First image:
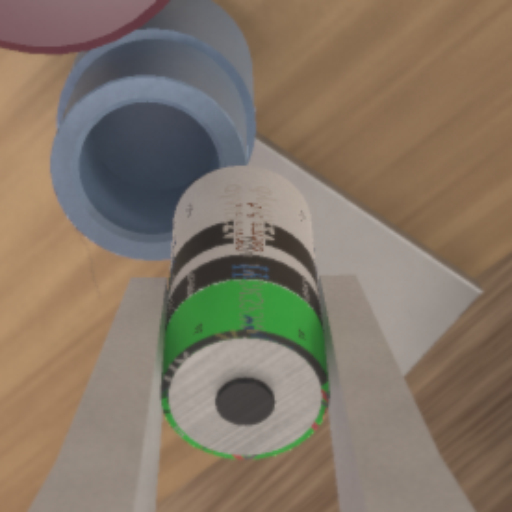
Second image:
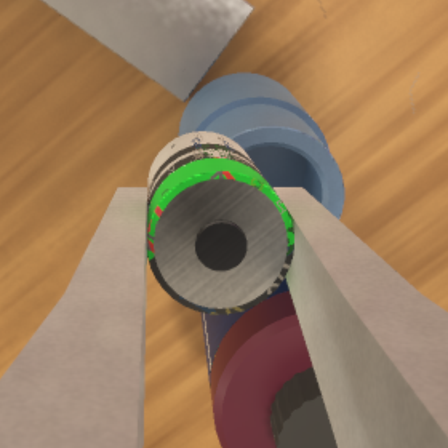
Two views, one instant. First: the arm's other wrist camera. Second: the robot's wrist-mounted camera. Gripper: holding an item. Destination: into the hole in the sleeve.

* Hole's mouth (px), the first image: x=149, y=172
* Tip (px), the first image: x=242, y=225
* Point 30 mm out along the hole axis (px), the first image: x=138, y=240
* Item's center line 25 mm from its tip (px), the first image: x=243, y=303
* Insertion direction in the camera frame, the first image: [0.00, -0.49, 0.87]
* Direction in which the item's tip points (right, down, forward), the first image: [0.00, -0.60, 0.80]
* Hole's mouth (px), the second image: x=269, y=199
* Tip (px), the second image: x=202, y=184
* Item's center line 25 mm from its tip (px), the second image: x=209, y=209
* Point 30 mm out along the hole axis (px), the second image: x=289, y=246
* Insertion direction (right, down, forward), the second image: [0.00, -0.26, 0.97]
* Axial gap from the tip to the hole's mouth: 9 mm
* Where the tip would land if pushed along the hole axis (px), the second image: x=199, y=172
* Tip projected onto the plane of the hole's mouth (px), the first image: x=241, y=205
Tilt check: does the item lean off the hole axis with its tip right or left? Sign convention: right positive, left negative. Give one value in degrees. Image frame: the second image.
-2
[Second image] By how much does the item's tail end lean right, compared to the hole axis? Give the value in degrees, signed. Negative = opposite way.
2
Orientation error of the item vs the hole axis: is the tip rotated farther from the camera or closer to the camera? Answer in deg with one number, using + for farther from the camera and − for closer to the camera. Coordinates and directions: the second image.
7
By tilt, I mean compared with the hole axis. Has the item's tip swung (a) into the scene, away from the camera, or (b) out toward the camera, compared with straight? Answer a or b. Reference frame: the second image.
a
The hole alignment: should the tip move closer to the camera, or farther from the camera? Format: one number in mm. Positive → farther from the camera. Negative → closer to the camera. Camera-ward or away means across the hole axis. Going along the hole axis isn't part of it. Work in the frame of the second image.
12
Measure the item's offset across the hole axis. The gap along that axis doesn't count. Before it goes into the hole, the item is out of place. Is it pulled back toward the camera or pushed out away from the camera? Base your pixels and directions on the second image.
Pulled back
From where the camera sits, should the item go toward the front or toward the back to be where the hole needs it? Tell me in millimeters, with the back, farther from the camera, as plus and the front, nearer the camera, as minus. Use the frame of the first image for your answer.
-5 mm
